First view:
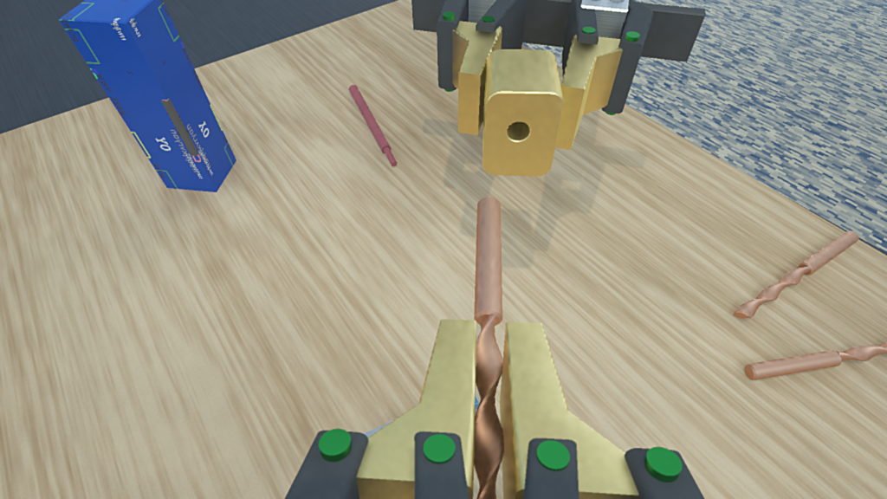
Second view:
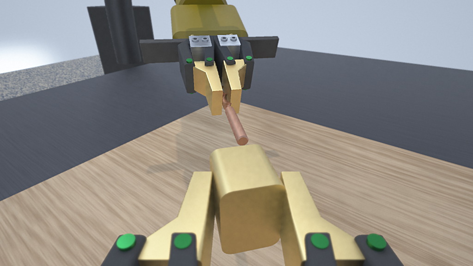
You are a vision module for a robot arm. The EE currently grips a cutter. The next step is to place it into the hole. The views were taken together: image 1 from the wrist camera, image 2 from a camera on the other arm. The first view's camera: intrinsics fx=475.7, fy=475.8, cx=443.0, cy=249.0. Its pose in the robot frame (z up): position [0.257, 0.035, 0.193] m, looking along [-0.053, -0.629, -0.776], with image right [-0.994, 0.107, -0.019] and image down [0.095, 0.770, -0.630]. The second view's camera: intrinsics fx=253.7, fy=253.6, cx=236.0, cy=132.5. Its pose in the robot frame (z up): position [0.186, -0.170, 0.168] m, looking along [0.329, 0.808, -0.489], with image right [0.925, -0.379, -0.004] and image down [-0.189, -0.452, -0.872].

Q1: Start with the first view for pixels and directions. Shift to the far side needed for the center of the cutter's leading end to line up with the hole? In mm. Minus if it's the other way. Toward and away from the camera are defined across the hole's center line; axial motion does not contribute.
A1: -2.4
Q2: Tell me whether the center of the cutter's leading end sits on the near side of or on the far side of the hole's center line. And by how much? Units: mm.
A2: far side, 2.4 mm
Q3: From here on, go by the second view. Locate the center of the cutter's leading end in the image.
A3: (242, 141)
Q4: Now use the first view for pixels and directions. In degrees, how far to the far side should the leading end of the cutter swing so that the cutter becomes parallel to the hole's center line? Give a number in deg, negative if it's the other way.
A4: -1
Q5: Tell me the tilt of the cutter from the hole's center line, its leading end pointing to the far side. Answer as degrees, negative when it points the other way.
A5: 1
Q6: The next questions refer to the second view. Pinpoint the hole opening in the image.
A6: (238, 172)
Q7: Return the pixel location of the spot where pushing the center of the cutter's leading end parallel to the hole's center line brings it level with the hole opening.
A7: (258, 175)
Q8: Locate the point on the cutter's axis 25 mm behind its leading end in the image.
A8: (233, 120)
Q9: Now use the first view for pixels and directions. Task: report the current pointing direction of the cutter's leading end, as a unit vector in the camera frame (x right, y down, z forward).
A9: [0.07, -0.75, 0.66]
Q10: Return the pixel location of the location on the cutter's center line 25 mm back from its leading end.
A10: (488, 271)
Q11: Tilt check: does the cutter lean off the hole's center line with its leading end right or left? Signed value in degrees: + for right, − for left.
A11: 0
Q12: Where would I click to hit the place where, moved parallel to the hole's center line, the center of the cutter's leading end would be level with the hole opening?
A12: (488, 139)
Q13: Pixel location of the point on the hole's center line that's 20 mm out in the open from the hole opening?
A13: (521, 173)
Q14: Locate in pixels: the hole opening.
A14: (518, 131)
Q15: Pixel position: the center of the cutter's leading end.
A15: (488, 204)
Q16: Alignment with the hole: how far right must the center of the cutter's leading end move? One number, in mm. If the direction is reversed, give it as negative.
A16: 9.7
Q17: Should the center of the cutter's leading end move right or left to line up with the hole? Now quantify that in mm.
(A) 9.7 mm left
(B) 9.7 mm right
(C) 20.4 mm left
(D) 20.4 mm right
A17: B
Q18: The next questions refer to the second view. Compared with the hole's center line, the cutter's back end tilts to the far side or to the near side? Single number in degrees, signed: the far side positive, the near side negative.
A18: -1
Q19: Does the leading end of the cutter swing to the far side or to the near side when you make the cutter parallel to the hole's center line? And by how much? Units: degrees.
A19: near side, 1°
